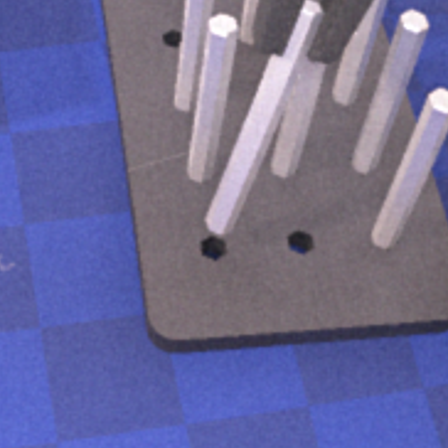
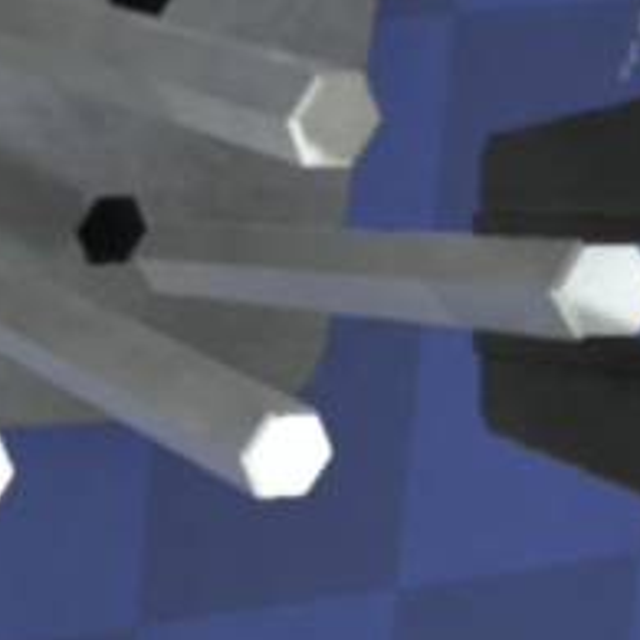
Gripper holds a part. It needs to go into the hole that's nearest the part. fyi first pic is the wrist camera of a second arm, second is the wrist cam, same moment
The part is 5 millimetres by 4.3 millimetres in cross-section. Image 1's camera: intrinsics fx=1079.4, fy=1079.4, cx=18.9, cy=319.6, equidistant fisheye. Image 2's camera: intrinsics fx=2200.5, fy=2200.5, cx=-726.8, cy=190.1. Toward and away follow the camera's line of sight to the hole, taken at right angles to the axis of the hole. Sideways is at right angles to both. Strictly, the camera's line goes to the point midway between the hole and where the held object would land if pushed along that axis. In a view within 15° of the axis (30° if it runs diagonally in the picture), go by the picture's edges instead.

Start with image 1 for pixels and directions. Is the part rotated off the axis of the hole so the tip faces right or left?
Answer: left
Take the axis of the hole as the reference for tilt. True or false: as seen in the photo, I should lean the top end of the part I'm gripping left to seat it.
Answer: True
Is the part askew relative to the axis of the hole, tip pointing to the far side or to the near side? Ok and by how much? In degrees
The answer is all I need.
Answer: near side, 17 degrees
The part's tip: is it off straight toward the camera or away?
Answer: Toward, by 17°.
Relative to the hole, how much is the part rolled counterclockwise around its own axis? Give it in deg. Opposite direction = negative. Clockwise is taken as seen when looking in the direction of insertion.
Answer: 0
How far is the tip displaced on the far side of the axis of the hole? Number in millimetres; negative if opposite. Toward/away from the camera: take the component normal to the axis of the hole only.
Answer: 0
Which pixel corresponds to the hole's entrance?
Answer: [213, 247]
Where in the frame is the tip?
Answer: [217, 226]
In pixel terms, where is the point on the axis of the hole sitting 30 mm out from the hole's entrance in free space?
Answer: [235, 146]
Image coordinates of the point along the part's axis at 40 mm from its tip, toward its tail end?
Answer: [296, 38]
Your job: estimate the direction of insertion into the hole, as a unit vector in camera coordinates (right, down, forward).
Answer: [0.04, 0.47, 0.88]
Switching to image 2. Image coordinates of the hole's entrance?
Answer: [111, 230]
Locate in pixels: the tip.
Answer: [171, 257]
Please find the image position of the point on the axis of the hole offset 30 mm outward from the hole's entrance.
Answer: [439, 372]
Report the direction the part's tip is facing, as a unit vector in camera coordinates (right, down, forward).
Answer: [0.00, 0.00, 1.00]
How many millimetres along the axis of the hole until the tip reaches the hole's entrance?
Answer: 7 mm
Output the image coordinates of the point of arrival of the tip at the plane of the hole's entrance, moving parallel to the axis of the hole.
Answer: [109, 230]
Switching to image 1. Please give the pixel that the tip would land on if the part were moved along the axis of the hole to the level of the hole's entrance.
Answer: [213, 247]
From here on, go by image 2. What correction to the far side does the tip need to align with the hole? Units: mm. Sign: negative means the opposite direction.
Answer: 0
